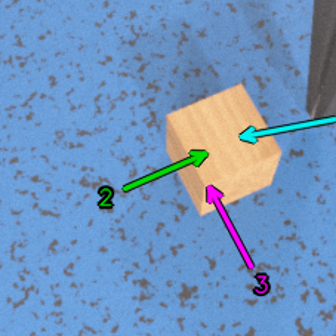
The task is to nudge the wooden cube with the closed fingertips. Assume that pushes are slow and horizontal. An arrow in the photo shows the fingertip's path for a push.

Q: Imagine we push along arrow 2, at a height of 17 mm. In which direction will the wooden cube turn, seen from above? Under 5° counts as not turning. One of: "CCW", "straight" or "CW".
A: straight
